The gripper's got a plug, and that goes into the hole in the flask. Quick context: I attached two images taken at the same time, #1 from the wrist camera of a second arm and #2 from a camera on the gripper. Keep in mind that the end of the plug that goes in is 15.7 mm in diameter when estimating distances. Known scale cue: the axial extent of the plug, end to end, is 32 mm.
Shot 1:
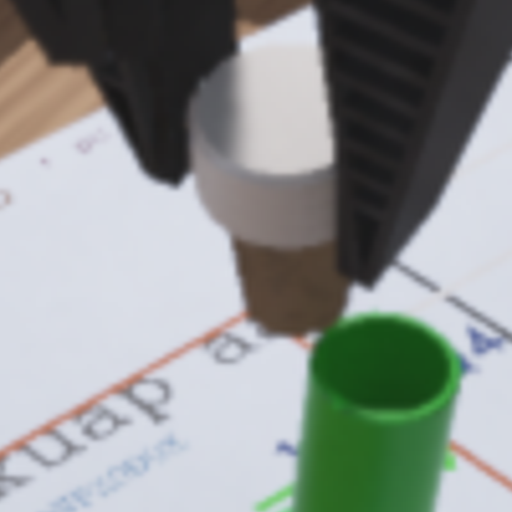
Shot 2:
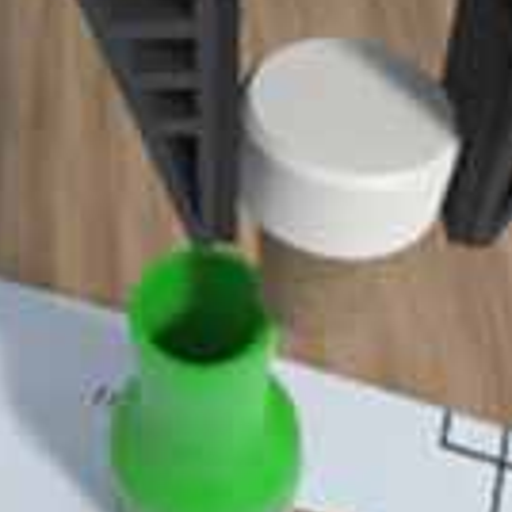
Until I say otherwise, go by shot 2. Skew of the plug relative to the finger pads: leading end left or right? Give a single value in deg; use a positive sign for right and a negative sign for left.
-3

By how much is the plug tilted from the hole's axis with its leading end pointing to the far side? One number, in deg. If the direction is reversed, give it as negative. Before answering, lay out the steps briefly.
If it were straight, the plug would be seen about 29° from end-on
It's seen about 37° from end-on
Its rear end leans 37 - 29 = 8° to the far side, so its leading end points to the near side
Answer: -8

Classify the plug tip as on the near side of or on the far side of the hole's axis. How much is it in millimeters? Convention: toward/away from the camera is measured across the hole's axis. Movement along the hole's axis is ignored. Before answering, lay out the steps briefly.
Shot 2: leading end at [311, 294], hole at [202, 308]
Shot 1: leading end at [296, 295], hole at [385, 364]
Let g be the gap along the axis, d the offset away from shot 2's camera, and s the offset to the right in shot 2
s ≈ 13.2 mm
In shot 2 it looks 1.7 mm out along the axis: 0.47 g + 0.88 d - 0.11 s = 1.7
In shot 1 it looks 6.6 mm out along the axis: 0.69 g - 0.61 d + 0.39 s = 6.6
Solving: g = 3.6 mm, d = 1.7 mm
Answer: far side, 1.7 mm

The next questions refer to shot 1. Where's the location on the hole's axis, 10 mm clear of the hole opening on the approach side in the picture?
[394, 305]

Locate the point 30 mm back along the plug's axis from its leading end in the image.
[287, 117]

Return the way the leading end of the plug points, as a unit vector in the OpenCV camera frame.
[0.06, 0.55, 0.83]

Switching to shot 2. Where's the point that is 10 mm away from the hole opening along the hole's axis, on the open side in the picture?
[202, 268]

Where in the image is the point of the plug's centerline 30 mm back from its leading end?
[350, 114]

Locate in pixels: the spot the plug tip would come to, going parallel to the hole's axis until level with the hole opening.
[308, 307]

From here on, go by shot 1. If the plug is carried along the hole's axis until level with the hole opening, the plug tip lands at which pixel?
[294, 315]
